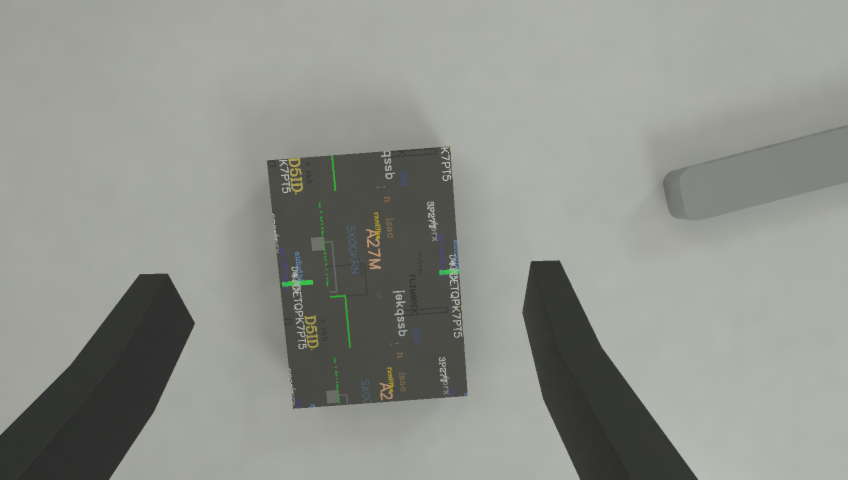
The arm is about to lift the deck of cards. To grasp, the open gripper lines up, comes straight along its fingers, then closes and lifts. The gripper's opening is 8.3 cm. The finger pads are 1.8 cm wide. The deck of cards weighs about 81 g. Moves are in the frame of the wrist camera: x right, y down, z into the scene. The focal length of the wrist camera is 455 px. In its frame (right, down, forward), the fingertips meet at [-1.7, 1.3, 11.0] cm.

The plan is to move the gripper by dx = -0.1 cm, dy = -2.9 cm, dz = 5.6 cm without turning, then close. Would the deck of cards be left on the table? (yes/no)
no

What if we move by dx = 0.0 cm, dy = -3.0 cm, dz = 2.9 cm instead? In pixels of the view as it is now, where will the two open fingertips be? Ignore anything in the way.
[232, 190] and [504, 181]

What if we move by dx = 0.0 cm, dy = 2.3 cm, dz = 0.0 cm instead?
[182, 394] and [526, 382]

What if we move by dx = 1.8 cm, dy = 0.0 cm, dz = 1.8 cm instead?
[279, 291] and [575, 281]
